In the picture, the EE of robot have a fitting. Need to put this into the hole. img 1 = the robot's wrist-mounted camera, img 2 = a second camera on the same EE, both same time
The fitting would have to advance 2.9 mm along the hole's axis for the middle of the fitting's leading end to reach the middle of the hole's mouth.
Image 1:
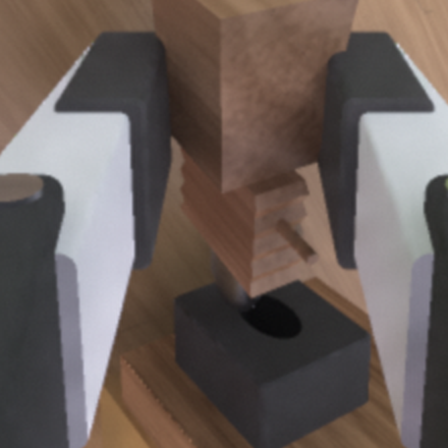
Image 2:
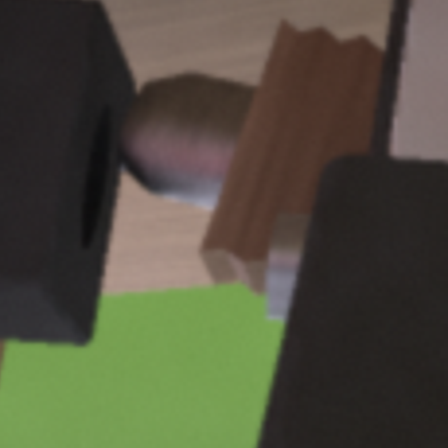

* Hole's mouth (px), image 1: [268, 315]
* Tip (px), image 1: [234, 293]
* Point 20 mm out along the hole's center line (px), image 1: [269, 188]
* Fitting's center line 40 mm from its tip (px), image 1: [246, 47]
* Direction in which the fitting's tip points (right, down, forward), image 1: [-0.04, 0.89, 0.45]
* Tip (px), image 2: [133, 122]
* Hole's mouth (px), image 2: [96, 175]
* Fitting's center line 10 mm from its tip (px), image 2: [251, 150]
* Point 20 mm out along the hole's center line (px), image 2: [342, 193]
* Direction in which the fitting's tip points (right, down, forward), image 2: [-0.97, -0.20, 0.13]
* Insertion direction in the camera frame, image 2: [-1.00, -0.07, -0.01]
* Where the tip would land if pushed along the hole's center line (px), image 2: [96, 120]
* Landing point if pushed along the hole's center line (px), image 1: [235, 311]
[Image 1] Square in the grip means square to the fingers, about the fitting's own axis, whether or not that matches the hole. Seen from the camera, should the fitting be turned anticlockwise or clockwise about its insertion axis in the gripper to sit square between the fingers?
Clockwise
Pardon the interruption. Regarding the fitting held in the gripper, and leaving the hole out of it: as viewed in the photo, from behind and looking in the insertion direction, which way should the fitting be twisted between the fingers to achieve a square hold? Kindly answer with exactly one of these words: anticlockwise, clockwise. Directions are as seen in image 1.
clockwise
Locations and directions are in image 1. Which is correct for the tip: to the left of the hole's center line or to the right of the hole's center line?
Left
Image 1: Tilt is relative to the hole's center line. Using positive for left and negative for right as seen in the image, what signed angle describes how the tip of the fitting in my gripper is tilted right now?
2.6°
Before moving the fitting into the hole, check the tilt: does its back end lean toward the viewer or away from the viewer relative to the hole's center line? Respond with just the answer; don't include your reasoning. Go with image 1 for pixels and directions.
Toward
